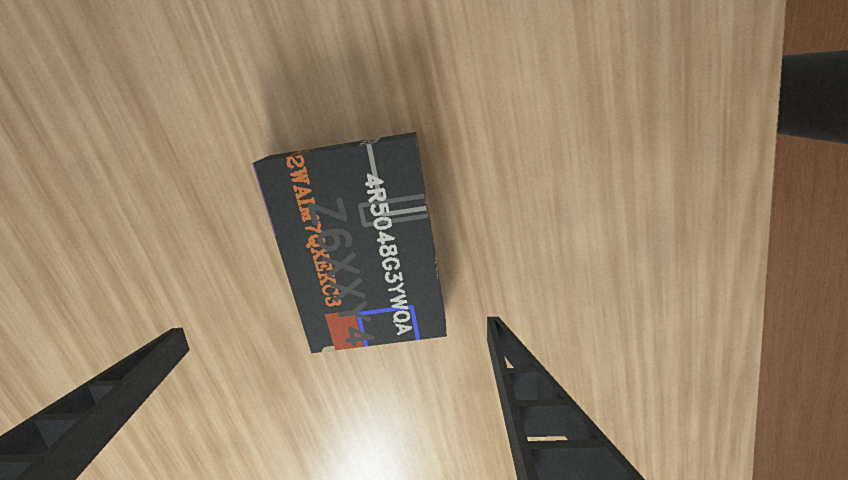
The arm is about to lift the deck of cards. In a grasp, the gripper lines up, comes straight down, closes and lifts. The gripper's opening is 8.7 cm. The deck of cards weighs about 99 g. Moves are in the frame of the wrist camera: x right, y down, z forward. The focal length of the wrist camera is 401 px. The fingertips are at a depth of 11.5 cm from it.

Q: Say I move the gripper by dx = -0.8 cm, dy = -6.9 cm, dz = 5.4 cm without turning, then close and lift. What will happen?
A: A finger catches its edge, and pushes it aside.

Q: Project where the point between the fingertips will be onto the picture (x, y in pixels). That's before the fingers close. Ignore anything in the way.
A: [344, 139]

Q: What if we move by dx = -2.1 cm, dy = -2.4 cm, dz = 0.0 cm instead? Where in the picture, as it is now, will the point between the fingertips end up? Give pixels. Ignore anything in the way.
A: [260, 249]

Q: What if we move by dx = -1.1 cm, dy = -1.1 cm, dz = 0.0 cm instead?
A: [295, 294]
